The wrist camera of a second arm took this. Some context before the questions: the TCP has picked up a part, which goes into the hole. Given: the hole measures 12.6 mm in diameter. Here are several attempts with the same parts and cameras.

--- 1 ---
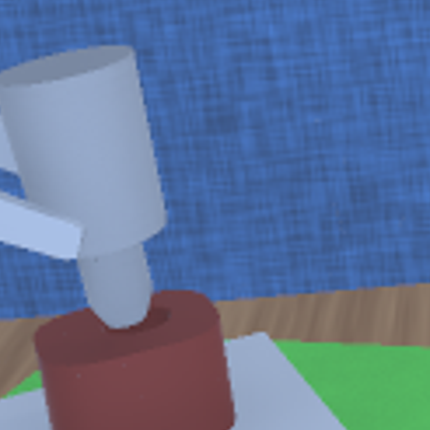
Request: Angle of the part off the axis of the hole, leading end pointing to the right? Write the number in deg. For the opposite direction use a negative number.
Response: 4
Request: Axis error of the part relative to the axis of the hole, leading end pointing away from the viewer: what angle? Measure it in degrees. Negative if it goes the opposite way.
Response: 0
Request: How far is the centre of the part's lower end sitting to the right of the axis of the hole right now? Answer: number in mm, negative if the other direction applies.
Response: -1.6
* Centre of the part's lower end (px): (126, 319)
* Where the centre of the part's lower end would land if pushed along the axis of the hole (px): (130, 341)

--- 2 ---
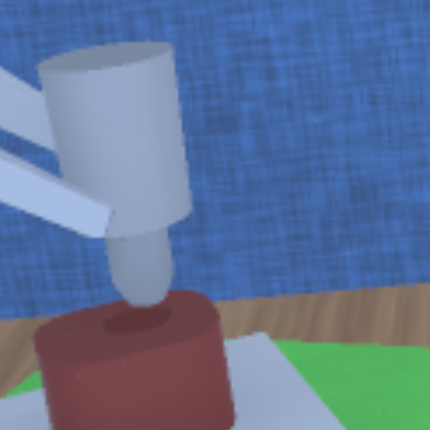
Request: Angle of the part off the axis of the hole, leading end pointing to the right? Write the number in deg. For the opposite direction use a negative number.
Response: 0
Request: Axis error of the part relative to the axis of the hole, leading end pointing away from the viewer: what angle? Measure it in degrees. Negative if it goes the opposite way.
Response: 0
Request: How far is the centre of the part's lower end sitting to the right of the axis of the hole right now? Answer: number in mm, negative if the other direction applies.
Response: 2.6
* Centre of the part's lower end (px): (147, 299)
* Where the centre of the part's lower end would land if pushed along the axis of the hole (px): (149, 310)

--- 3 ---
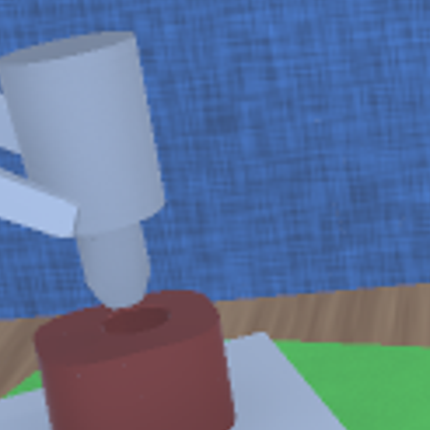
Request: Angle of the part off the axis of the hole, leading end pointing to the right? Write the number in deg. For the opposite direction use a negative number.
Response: 3
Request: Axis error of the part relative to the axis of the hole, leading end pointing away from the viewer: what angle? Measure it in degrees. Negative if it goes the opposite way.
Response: -2
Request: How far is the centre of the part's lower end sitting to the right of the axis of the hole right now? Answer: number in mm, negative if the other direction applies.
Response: -1.4
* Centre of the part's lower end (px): (124, 301)
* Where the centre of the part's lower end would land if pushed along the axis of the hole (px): (130, 332)

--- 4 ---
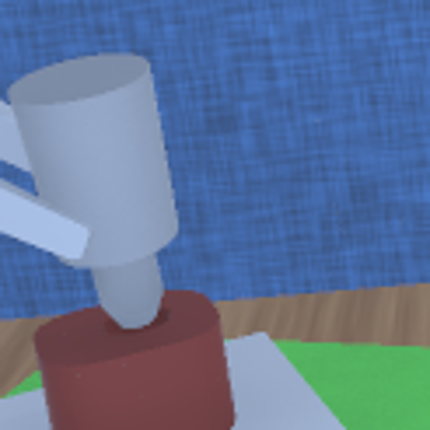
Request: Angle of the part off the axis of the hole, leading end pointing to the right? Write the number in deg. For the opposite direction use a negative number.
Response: 3
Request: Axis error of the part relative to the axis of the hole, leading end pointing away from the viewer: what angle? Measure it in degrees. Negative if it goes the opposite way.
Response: 6
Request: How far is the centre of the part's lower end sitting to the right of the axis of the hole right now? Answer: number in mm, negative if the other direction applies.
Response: 0.2
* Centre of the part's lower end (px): (137, 318)
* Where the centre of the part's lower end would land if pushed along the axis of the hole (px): (138, 327)

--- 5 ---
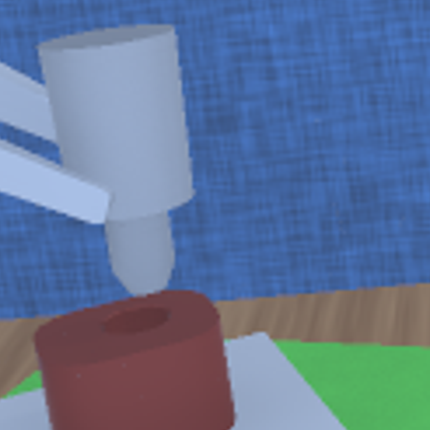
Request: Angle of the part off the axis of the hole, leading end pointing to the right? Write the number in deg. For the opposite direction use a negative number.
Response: 0
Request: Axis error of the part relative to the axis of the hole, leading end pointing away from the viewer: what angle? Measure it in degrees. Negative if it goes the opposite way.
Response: -2
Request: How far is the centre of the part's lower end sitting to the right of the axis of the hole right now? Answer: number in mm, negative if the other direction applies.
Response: 3.0
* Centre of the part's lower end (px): (147, 288)
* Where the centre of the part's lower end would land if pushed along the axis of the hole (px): (153, 319)

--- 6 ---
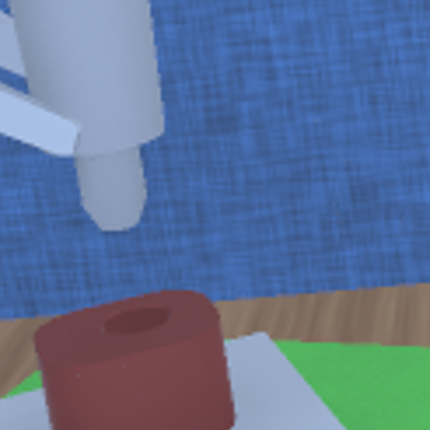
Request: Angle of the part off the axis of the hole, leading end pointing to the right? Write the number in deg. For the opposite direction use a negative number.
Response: 0
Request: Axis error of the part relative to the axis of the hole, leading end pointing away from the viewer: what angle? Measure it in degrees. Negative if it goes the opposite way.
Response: 0
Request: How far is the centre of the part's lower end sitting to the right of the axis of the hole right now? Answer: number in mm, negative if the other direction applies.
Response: 0.0
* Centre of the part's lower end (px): (119, 224)
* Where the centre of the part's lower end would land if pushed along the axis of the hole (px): (136, 319)

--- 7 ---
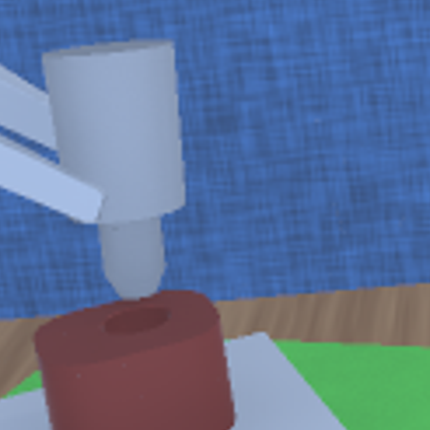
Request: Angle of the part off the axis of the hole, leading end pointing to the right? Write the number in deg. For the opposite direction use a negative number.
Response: -3
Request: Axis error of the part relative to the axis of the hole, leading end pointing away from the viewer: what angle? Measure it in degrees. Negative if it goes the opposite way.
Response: -5
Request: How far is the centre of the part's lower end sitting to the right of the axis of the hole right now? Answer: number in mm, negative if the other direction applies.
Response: 1.2
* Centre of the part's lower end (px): (138, 293)
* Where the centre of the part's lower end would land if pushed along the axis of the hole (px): (140, 305)

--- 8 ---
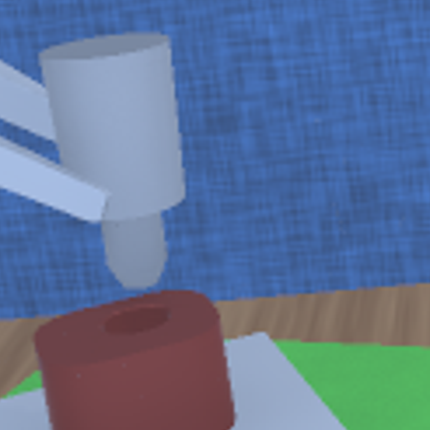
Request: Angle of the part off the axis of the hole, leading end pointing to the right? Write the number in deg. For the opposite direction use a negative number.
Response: -1
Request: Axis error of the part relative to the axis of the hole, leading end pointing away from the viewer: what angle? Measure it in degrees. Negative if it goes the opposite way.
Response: 0
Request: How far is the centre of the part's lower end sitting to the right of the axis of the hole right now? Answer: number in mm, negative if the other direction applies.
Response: 2.1
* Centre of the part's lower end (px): (140, 282)
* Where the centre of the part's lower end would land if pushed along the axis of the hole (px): (142, 293)
